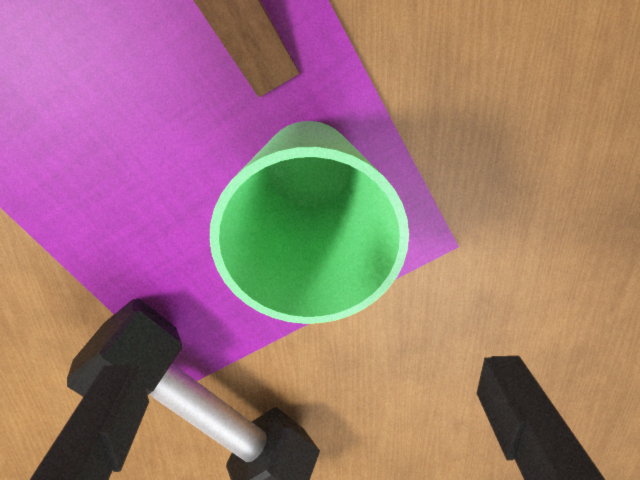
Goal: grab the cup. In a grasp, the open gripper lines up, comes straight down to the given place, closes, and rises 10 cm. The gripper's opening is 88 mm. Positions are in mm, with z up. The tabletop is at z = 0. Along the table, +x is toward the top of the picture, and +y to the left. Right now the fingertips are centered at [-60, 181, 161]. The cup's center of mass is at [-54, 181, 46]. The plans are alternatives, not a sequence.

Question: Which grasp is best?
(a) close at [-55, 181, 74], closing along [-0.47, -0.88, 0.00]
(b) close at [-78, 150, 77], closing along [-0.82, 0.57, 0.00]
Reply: (a)

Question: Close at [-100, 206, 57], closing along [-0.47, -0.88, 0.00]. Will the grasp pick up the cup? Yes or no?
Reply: No

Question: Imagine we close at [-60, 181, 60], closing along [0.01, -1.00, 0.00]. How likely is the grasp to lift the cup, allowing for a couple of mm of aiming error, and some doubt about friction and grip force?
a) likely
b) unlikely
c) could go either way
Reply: a

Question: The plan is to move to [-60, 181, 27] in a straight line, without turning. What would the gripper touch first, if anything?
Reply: Nothing

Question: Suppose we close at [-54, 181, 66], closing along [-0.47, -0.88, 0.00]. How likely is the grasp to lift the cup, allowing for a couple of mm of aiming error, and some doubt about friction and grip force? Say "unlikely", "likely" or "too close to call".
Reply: likely

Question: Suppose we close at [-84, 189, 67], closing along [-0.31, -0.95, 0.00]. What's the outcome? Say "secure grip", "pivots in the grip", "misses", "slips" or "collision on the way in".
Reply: slips

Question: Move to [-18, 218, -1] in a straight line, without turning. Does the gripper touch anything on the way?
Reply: Yes

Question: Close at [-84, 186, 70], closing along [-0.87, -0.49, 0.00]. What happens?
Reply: A finger hits the cup on the way in.

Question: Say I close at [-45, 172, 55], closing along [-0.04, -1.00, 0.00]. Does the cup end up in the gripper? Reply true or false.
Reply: false

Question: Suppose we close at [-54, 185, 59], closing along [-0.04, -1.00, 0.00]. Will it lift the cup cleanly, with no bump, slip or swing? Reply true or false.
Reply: true

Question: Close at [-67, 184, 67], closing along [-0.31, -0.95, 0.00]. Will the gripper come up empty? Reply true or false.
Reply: false

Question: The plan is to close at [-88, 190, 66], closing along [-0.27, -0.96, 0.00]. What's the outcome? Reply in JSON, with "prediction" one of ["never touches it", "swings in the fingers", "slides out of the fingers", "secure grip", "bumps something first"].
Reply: {"prediction": "slides out of the fingers"}

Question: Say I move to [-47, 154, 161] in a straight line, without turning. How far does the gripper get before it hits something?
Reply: All the way

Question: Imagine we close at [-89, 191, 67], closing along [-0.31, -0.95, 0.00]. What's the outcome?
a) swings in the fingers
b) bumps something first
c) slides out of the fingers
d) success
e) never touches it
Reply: c
